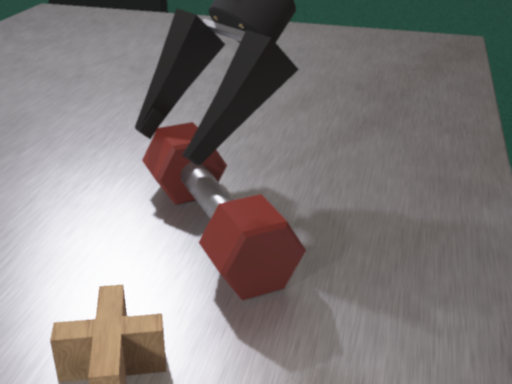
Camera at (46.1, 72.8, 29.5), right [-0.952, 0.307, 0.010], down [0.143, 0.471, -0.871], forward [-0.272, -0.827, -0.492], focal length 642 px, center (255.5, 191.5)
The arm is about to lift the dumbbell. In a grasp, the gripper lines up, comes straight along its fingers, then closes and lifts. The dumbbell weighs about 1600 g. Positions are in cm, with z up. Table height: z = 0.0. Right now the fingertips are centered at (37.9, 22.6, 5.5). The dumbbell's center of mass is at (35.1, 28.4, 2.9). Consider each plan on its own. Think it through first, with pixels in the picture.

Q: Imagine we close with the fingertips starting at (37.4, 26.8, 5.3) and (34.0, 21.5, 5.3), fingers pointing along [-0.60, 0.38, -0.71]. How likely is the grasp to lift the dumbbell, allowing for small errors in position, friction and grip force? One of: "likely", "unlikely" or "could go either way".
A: Open fingertips: (181, 169) and (206, 138)
Their height above the table: 5.3 cm
Way in: a finger hits the dumbbell at (189, 130).
Answer: unlikely

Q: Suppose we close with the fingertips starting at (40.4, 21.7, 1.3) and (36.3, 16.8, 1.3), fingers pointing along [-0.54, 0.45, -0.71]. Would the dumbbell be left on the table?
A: Open fingertips: (139, 187) and (172, 159)
Their height above the table: 1.3 cm
Way in: clear.
The fingers overlap it by 1.9 cm from their tips.
They meet a corner or a slope.
That's too steep for friction to hold.
Answer: Yes
